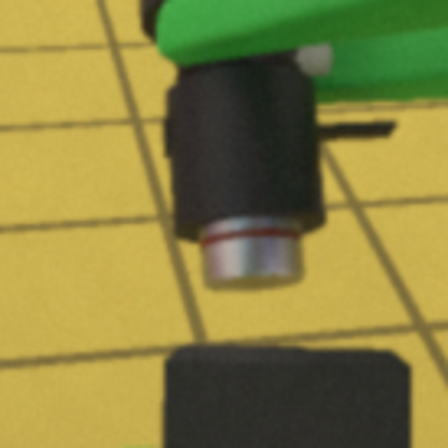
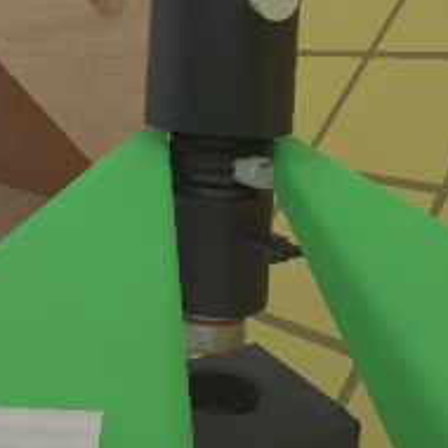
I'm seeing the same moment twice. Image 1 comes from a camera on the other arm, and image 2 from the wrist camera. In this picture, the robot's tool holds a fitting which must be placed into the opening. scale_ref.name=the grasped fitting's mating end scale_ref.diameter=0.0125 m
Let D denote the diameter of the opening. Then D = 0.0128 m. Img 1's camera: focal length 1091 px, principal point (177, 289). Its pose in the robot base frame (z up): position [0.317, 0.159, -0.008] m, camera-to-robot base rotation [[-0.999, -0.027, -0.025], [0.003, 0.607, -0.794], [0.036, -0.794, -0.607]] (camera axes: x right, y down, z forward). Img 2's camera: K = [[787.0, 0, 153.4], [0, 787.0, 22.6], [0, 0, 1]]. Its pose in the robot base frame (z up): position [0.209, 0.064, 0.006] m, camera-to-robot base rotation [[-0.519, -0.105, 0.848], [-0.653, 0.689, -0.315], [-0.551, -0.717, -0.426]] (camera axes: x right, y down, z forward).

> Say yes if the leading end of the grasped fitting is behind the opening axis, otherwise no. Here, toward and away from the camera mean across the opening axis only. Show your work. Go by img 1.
Img 1: tip at (254, 283), opening at (263, 353)
Img 2: tip at (205, 339), opening at (220, 389)
Let g be the gap along the axis, d the offset away from img 1's camera, and s the offset to the right in img 1
s ≈ -1.2 mm
In img 1 it looks 8.3 mm out along the axis: 1.0 g - 0.05 d = 8.3
In img 2 it looks -2.8 mm across the axis (right is positive): 0.85 d + 0.53 s = -2.8
Solving: g = 8.2 mm, d = -2.5 mm
Answer: no
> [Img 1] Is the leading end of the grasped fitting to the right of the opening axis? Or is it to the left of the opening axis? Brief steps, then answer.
Tip at (254, 283), opening at (263, 353)
Gap along the axis ≈ 8.2 mm
Pushed straight in, it lands at (253, 351)
Its miss has a component of 10.1 px to the left
Scale that way ≈ 8.27 px/mm
Offset = 10.1 / 8.27 = 1.2 mm
Answer: left
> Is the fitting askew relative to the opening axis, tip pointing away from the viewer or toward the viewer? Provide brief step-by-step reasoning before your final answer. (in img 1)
Tip at (254, 283)
20 mm back along its center line: (241, 123)
If it were straight, that would be at (256, 120)
The difference has a component of 2.3 px away from the viewer
At about 2.09 px/mm, that's 2.3 / 2.09 = 1.1 mm
Its back end leans asin(1.1 / 20) = 3° that way, so its tip points toward the viewer
Answer: toward
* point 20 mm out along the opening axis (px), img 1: (265, 191)
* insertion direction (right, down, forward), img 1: [-0.02, 0.99, -0.10]
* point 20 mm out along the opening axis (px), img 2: (227, 268)
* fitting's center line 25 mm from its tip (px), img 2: (214, 181)
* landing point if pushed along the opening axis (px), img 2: (202, 388)
